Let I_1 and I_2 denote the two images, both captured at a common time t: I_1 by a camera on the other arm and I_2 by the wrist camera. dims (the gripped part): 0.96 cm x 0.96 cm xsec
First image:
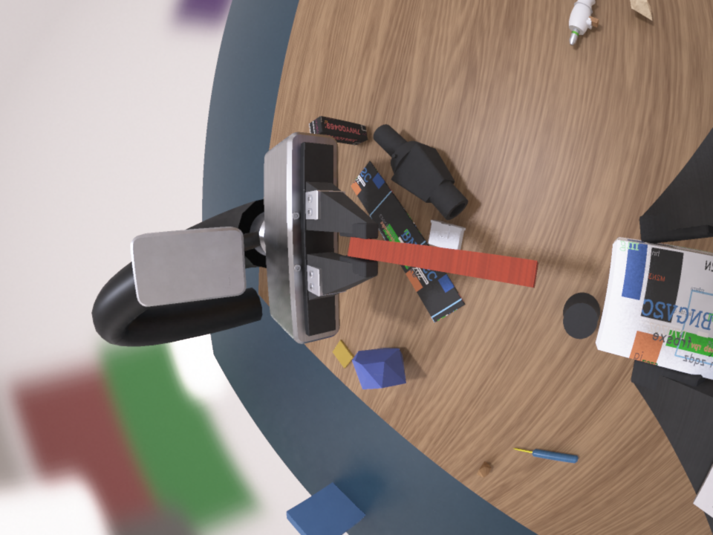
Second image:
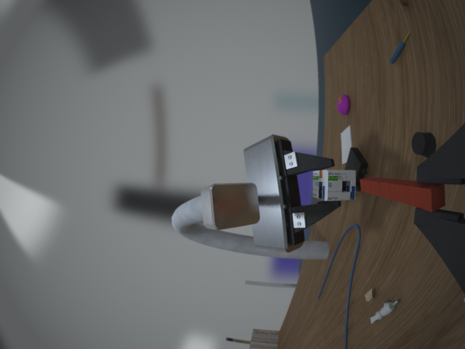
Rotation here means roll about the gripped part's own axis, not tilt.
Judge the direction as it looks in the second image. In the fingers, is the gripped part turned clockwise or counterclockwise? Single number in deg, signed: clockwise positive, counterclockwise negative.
-13
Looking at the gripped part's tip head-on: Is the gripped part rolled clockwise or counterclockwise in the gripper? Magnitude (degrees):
Clockwise, 13°
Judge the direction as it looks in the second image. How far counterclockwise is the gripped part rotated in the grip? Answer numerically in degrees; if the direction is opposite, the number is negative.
13
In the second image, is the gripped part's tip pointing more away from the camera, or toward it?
Away
